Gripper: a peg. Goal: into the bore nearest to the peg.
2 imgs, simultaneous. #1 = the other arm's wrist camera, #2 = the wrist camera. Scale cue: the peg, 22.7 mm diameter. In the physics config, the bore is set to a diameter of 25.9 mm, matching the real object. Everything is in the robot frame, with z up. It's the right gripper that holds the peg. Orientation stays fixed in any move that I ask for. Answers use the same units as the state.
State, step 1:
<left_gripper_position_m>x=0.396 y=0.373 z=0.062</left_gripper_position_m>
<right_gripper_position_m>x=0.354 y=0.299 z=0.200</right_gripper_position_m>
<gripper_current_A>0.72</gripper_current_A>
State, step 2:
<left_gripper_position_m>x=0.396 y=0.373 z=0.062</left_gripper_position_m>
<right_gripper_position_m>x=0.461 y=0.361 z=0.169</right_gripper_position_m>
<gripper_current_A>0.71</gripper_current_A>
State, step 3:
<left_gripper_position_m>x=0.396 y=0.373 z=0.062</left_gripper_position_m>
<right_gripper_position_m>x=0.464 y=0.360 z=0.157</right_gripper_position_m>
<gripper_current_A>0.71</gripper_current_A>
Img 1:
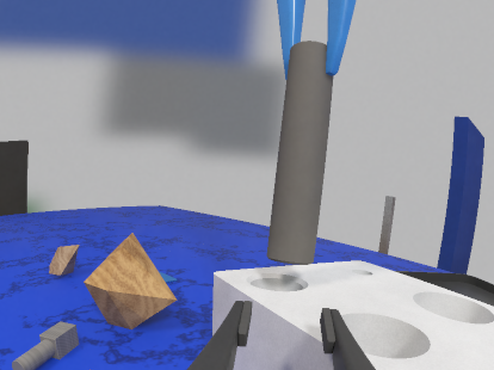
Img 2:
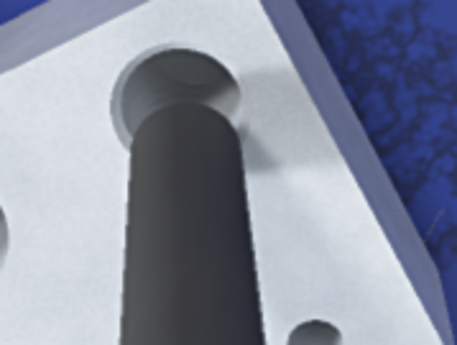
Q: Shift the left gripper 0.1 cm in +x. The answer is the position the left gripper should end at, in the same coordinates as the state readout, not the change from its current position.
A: x=0.397 y=0.373 z=0.062
